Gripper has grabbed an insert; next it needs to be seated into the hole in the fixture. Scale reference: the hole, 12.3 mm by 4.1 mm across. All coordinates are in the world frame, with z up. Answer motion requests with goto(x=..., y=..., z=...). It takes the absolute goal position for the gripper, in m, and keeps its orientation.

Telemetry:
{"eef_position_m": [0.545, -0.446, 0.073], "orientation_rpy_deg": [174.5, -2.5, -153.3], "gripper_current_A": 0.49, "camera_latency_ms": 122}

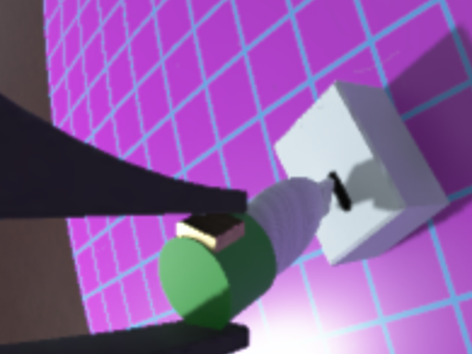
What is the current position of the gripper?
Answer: [0.545, -0.446, 0.073]
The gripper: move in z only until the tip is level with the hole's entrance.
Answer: goto(x=0.545, y=-0.446, z=0.070)
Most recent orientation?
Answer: [174.5, -2.5, -153.3]
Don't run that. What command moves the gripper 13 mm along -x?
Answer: goto(x=0.532, y=-0.446, z=0.073)
